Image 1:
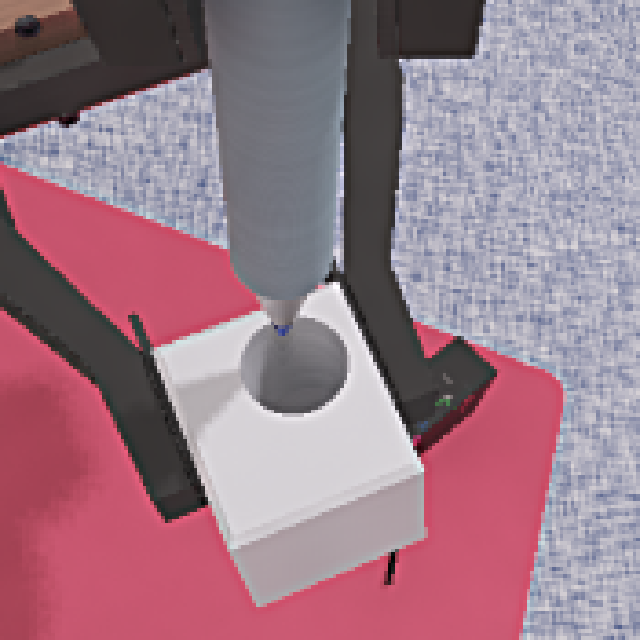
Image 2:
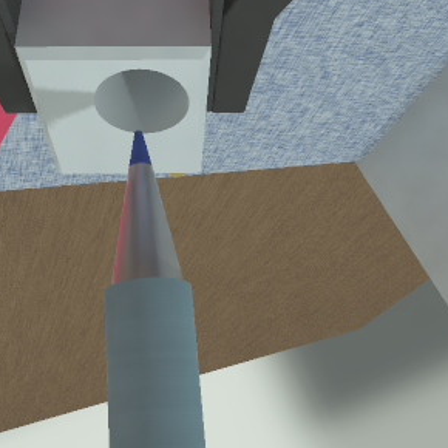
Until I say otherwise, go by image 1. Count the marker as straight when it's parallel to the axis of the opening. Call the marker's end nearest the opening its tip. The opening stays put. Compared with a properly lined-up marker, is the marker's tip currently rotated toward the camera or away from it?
The tip is rotated 6° away from the camera.

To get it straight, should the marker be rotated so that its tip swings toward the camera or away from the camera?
Toward the camera

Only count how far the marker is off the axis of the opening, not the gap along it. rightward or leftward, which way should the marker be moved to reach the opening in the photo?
rightward

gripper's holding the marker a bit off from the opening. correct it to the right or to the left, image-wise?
to the right

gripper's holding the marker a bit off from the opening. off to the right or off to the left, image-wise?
to the left

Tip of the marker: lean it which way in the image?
Right

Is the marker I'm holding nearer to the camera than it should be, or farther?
It's farther than it should be.
